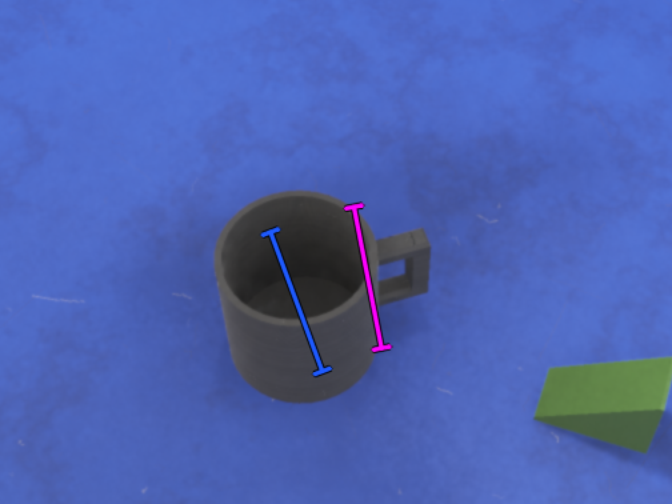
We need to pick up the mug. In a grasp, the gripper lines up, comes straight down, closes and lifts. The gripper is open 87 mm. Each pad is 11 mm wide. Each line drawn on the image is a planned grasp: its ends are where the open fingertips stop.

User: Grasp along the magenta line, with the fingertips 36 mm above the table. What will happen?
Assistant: It's held firmly, and lifts cleanly.
